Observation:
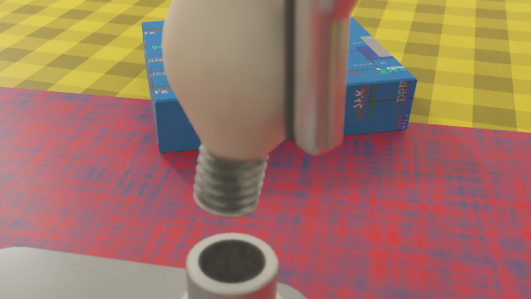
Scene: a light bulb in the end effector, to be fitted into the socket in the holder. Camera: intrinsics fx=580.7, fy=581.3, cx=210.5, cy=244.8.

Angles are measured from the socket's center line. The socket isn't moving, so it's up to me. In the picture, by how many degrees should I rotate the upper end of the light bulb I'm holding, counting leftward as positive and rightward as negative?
9°
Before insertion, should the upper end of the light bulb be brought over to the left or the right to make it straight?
left
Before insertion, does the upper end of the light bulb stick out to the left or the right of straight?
right
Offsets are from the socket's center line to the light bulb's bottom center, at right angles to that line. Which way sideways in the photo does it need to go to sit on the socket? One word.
right
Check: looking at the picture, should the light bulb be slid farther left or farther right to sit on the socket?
Farther right
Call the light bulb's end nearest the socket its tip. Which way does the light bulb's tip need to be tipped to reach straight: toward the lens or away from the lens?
Away from the lens, by 2°.
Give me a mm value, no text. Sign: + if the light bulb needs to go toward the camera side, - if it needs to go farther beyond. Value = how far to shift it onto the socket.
1.6
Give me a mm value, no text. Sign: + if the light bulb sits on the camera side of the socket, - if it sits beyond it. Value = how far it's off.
-1.6
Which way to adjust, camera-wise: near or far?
Near.
